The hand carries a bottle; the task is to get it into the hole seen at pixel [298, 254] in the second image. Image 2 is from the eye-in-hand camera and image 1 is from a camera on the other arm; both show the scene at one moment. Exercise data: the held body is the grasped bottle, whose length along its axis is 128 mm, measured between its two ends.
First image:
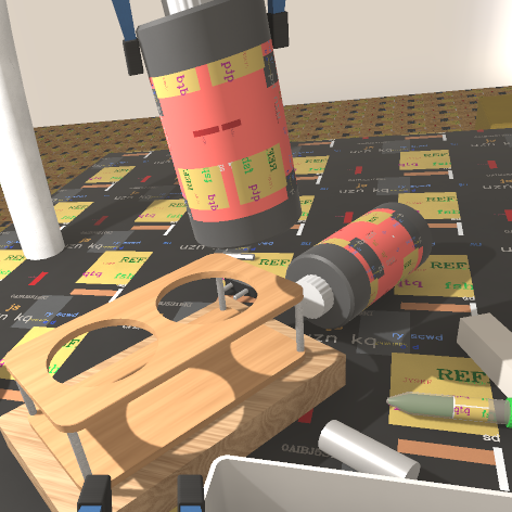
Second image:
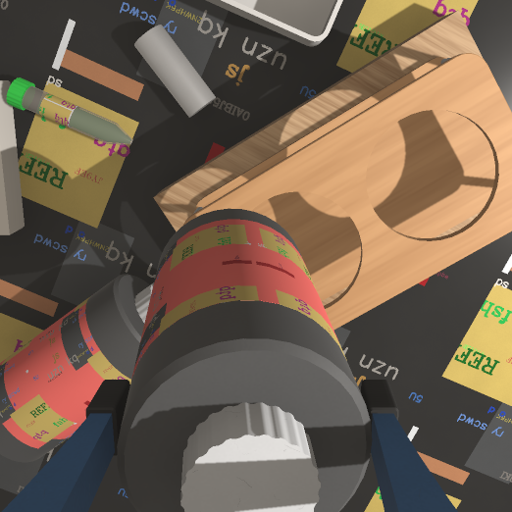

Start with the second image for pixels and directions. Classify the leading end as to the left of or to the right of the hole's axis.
left
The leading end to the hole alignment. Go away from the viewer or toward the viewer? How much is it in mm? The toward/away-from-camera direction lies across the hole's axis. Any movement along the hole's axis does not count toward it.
away, 0.4 mm
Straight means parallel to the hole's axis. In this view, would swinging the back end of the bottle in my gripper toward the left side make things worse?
No
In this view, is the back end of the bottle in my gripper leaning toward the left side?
No
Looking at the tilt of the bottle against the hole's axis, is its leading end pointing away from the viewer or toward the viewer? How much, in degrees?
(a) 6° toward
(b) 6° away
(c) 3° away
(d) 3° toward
d
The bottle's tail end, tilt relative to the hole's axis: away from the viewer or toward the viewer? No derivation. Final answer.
away
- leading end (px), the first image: (248, 226)
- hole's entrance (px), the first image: (206, 295)
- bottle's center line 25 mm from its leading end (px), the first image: (238, 185)
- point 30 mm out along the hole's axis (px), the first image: (200, 253)
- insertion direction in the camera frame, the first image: [0.15, 0.83, 0.54]
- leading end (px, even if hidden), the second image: (231, 277)
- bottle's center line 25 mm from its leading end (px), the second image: (233, 301)
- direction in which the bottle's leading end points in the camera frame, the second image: [-0.12, -0.29, 0.95]
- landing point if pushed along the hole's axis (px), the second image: (238, 249)
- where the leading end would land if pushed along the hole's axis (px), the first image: (253, 289)
